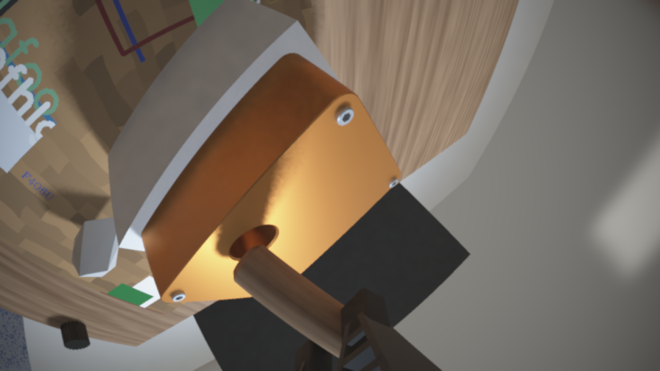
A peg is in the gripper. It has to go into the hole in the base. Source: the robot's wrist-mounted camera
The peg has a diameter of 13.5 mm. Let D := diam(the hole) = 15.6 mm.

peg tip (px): [244, 259]
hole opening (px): [254, 243]
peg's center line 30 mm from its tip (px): [330, 324]
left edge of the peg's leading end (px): [233, 272]
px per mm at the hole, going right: 3.4
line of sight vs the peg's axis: 79°
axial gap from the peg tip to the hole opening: 3.2 mm
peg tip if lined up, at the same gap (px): [259, 252]
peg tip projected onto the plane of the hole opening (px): [239, 250]
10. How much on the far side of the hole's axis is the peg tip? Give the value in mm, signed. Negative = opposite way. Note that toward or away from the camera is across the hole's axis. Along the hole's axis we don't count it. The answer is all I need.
-1.0
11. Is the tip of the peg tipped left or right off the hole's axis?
left
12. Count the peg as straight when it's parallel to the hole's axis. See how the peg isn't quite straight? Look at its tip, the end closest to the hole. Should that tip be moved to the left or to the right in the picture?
Right
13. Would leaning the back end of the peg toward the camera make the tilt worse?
No
